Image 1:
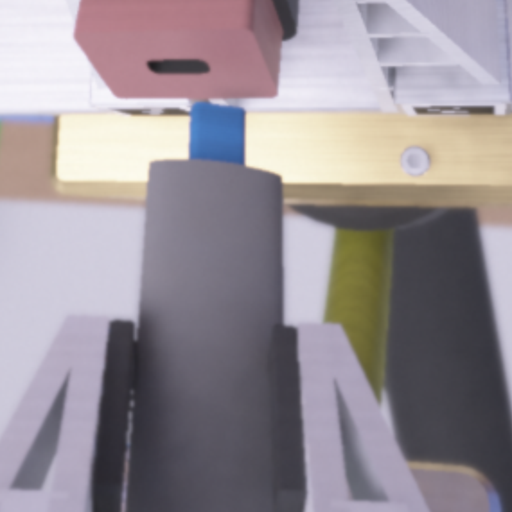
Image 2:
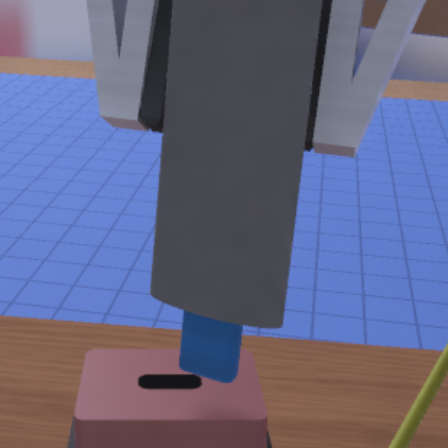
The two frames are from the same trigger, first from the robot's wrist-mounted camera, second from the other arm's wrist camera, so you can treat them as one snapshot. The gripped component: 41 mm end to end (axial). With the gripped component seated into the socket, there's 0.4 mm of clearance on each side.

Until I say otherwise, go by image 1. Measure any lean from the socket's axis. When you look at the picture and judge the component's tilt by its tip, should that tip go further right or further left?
The tip should go further right.
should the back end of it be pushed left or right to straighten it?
left
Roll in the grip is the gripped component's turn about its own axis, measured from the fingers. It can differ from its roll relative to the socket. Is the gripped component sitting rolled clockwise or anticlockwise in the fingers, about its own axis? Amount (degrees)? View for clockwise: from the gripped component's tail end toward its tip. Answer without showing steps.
Clockwise, 12°
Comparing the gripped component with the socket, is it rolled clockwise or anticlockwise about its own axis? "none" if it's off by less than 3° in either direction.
Clockwise
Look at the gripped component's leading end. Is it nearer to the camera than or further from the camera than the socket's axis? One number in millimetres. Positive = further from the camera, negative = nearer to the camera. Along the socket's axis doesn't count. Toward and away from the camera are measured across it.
2
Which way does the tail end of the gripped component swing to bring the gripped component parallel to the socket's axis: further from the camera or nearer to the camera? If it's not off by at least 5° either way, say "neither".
neither
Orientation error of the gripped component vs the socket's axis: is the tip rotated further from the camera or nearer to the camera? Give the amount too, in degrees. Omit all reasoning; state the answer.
Further, 1°
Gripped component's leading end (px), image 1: (218, 109)
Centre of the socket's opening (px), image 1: (178, 66)
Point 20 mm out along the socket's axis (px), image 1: (149, 274)
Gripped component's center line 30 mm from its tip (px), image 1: (208, 451)
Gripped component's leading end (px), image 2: (207, 371)
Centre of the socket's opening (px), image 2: (169, 381)
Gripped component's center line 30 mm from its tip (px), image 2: (240, 44)
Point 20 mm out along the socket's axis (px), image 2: (170, 181)
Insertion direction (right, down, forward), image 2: [0.00, 0.97, 0.23]
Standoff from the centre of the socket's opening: 3 mm
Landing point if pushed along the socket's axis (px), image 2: (207, 399)
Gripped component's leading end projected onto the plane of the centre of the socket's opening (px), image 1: (220, 83)
